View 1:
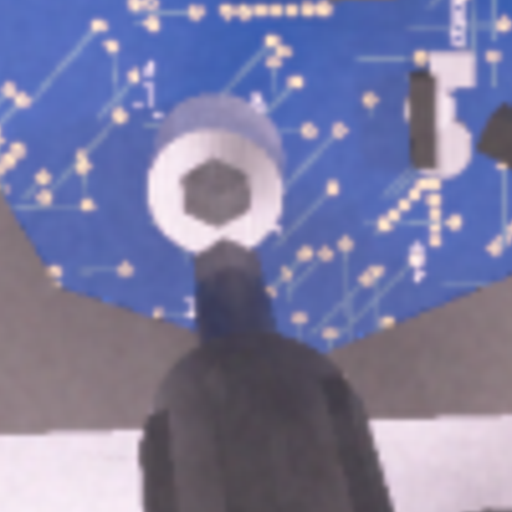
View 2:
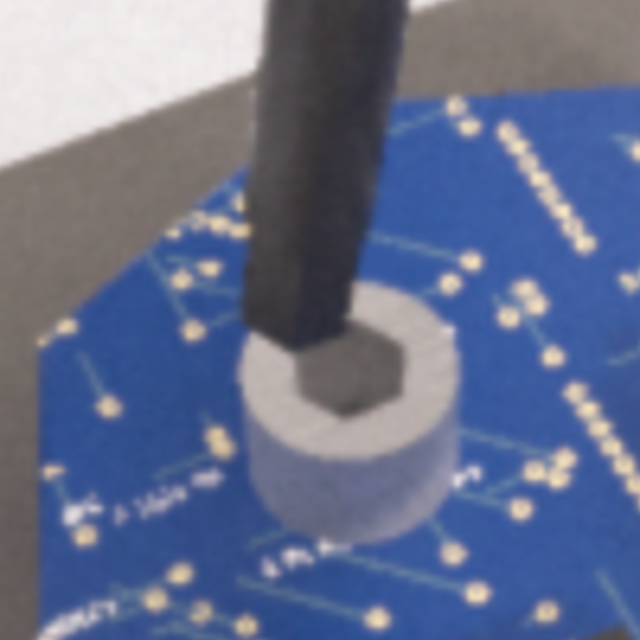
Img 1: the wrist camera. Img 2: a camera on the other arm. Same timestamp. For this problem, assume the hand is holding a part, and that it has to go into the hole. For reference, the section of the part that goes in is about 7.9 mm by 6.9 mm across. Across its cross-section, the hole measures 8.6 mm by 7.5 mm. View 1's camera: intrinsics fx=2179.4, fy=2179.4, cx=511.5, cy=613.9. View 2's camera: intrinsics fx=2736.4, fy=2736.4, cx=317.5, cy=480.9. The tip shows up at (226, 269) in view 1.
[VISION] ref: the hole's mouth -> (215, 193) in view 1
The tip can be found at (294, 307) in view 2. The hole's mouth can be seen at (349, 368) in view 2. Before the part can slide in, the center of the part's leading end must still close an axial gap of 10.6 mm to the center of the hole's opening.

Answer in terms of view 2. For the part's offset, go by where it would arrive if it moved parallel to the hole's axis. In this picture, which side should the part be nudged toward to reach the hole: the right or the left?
It should be nudged toward the right.
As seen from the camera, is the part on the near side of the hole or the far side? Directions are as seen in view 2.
near
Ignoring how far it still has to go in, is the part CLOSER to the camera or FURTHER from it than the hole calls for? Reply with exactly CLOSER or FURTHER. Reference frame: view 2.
CLOSER
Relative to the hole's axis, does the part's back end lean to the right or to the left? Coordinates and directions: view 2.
Right
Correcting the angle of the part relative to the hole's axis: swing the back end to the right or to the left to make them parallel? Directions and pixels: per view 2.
Left
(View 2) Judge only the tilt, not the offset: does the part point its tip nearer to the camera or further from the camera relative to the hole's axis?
Further
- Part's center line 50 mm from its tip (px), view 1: (261, 470)
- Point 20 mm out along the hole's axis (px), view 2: (341, 176)
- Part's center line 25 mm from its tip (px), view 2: (330, 50)
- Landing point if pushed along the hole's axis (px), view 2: (301, 404)
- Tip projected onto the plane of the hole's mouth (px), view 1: (228, 228)
